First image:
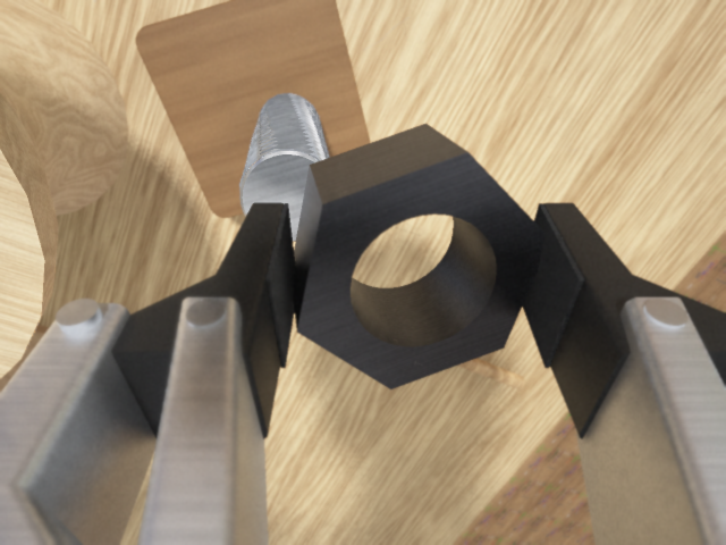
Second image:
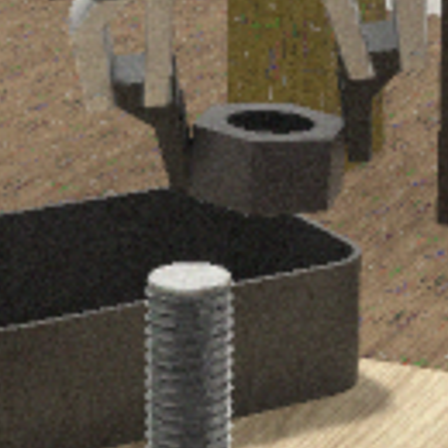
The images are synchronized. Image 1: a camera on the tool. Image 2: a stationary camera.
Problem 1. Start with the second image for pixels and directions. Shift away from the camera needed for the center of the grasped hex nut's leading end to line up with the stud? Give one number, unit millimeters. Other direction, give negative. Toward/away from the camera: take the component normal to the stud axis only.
-0.5
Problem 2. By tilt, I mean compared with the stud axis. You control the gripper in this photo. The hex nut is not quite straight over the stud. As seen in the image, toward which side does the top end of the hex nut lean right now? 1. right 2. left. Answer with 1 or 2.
1
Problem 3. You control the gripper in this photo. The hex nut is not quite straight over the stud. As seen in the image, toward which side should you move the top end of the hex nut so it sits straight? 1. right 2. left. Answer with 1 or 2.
2
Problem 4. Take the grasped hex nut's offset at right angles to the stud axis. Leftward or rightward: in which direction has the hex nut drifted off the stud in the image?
Rightward
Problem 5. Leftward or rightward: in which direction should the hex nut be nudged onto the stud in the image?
Leftward
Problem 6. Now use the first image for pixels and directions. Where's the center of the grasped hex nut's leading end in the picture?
(394, 234)
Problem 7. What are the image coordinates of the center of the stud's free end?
(289, 199)
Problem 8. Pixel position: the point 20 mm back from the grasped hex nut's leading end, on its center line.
(424, 284)
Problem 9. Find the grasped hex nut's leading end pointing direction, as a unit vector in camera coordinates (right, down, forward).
[-0.19, -0.48, 0.86]
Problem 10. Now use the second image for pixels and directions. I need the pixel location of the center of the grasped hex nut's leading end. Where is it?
(266, 193)
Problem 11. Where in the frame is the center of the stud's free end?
(189, 275)
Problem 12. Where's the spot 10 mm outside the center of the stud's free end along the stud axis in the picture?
(189, 241)
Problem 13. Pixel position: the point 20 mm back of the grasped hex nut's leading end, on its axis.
(270, 123)
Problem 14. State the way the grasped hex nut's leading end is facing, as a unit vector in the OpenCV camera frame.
[-0.08, 0.98, 0.18]
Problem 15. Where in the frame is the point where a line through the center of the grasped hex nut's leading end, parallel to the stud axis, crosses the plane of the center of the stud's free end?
(265, 274)
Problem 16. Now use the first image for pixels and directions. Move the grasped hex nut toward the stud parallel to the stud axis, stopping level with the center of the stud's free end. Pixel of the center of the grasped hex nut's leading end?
(375, 194)
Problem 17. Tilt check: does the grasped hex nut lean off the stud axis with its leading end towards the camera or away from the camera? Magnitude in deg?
0°
